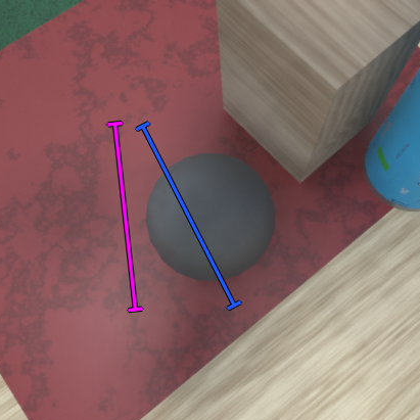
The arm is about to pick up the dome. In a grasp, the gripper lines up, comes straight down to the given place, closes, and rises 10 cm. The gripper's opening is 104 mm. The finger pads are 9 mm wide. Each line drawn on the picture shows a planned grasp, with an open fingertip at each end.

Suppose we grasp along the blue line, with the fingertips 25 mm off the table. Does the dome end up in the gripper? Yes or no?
No
